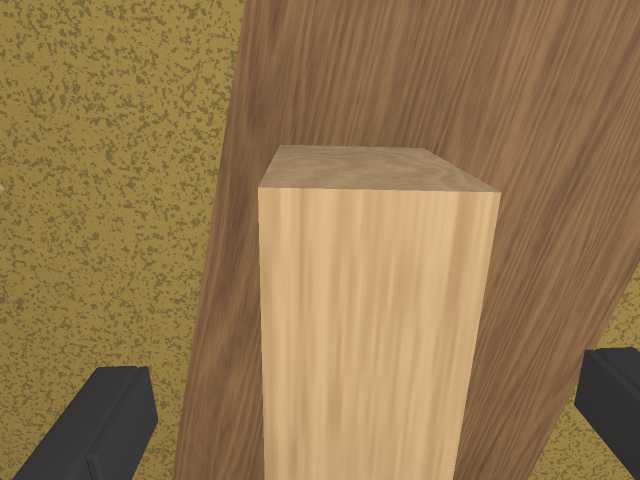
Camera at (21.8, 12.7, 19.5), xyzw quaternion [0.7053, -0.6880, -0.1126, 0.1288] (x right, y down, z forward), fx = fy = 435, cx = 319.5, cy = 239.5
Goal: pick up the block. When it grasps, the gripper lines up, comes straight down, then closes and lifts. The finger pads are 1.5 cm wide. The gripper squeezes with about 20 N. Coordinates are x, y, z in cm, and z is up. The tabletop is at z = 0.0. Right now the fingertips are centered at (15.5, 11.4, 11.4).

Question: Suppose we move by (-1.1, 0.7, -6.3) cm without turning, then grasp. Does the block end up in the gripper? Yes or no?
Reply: Yes

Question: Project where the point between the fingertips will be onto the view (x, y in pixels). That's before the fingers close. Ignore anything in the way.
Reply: (325, 299)
